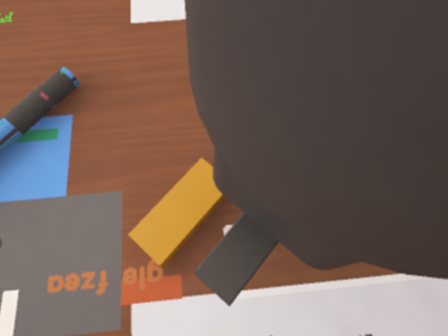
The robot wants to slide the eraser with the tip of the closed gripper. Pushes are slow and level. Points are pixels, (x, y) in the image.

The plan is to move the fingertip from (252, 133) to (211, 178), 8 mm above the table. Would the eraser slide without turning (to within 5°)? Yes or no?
Yes
